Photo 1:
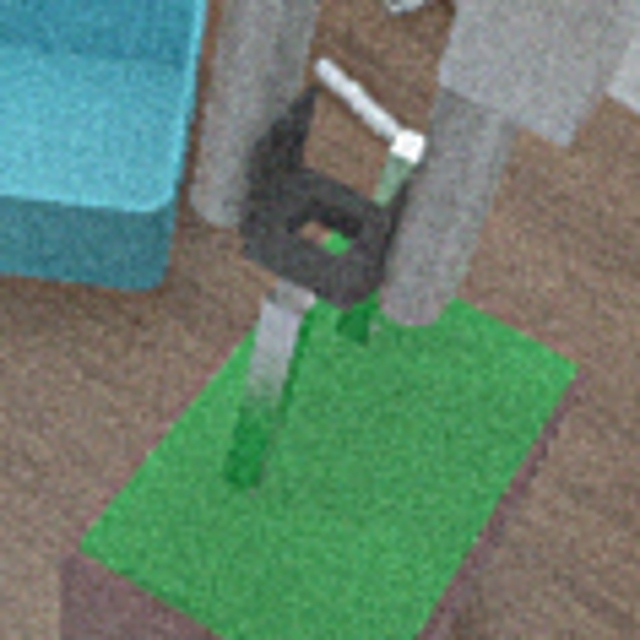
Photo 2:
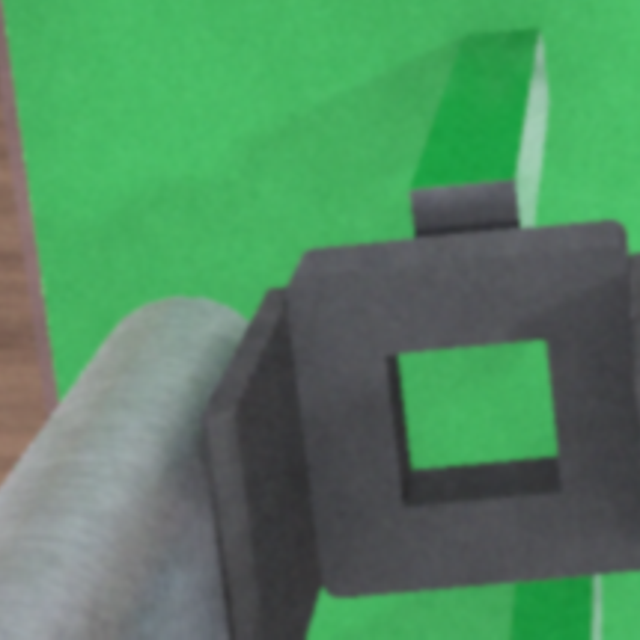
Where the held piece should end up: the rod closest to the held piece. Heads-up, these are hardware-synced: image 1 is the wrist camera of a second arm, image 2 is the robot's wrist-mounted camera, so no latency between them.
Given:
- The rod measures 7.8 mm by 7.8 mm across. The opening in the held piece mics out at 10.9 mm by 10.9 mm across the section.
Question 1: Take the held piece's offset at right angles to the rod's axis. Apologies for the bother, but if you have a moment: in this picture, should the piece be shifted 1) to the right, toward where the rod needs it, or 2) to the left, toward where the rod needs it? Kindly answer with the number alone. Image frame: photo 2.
2

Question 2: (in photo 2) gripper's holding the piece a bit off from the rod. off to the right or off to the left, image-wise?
to the right

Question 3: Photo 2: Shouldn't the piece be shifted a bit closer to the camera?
Yes

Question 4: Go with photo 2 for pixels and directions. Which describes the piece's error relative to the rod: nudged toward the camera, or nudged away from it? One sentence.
It's nudged away from the camera.
